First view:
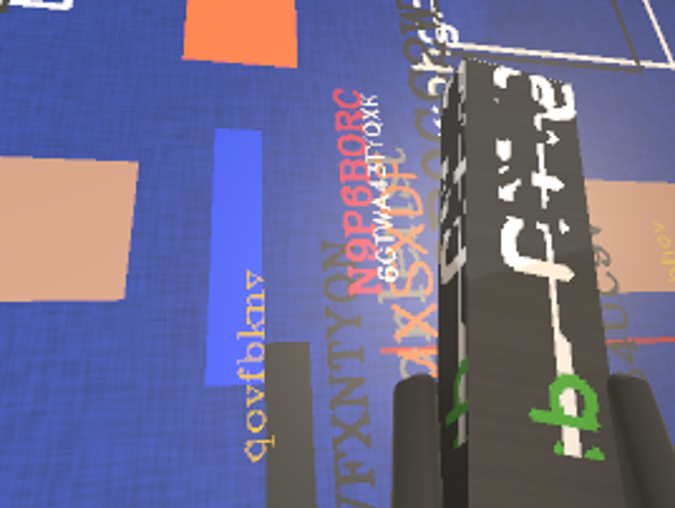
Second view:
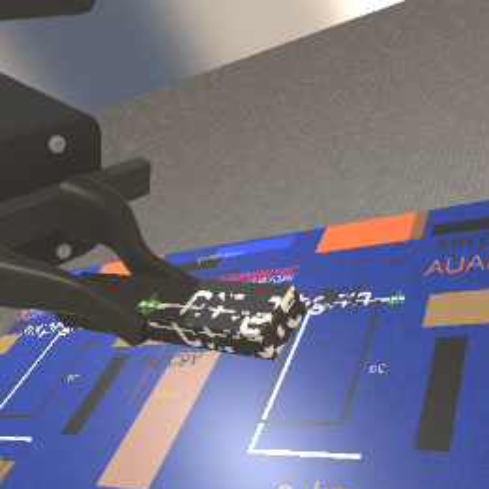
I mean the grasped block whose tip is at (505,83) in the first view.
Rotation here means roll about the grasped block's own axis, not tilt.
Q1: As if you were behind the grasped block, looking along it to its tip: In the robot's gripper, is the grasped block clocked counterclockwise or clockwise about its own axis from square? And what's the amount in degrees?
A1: Clockwise, 19 degrees
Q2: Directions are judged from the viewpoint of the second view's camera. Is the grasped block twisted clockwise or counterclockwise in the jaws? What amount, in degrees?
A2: Counterclockwise, 19 degrees
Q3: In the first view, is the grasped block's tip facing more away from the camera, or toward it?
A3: Away
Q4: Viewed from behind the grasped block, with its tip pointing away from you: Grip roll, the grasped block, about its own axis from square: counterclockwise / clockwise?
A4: Clockwise
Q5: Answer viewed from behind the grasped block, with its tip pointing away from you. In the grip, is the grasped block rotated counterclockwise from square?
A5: No
